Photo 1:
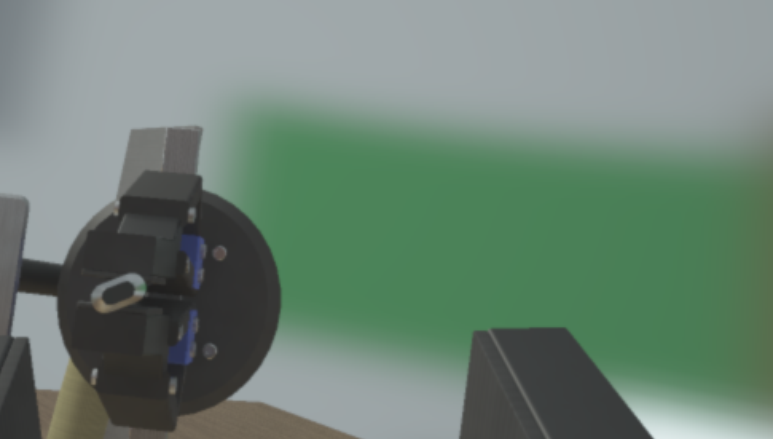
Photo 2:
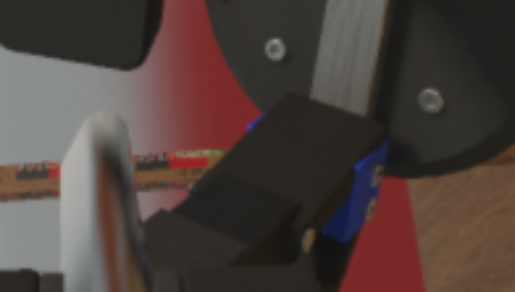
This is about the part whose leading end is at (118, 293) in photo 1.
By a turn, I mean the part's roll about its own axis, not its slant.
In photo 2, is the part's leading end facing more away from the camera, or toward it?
away
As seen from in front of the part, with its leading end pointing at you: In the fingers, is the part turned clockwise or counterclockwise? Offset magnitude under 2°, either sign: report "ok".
counterclockwise
